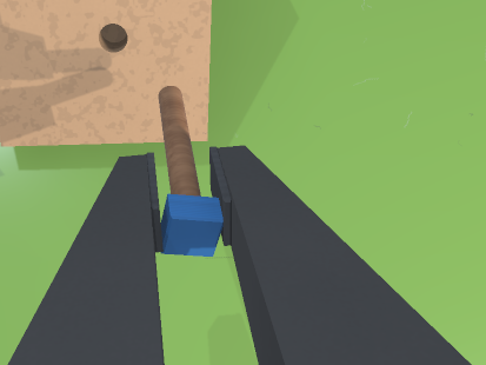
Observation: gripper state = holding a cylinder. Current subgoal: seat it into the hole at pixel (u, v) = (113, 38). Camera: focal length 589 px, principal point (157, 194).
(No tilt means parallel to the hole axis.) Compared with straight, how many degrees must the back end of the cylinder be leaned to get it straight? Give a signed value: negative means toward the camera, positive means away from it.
-13°

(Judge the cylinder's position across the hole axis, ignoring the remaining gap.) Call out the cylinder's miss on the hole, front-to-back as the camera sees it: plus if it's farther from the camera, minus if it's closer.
+9.5 mm

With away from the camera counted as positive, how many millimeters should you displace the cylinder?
-9.5 mm

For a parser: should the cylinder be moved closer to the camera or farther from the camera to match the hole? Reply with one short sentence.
It should be moved closer to the camera.

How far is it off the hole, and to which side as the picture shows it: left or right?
13.8 mm to the right

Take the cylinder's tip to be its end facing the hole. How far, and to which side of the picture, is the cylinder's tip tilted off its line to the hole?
2° to the left

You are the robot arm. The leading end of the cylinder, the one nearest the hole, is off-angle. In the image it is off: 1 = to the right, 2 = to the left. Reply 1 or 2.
2
